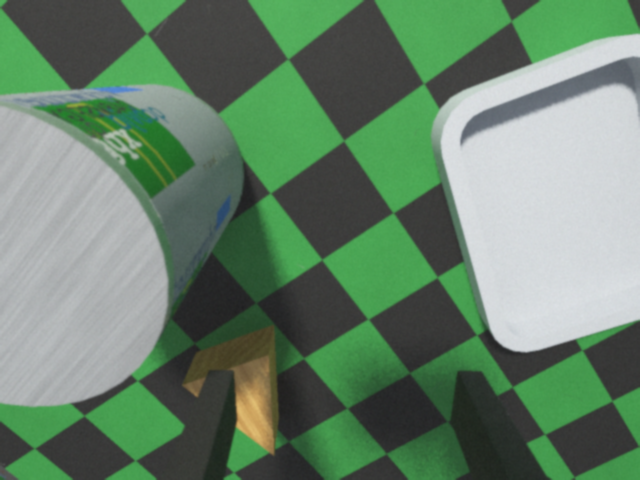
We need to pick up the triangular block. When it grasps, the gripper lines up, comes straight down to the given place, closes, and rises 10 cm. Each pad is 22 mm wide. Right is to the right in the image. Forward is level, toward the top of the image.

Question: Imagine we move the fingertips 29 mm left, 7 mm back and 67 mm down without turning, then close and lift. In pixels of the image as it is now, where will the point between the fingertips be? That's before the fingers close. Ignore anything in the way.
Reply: (277, 315)

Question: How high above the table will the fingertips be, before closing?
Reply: 8 mm

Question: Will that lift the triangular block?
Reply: No.
